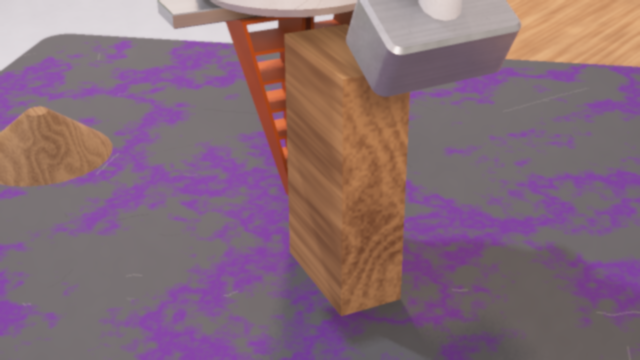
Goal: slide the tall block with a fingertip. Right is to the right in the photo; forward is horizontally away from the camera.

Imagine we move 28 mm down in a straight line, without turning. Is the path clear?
No
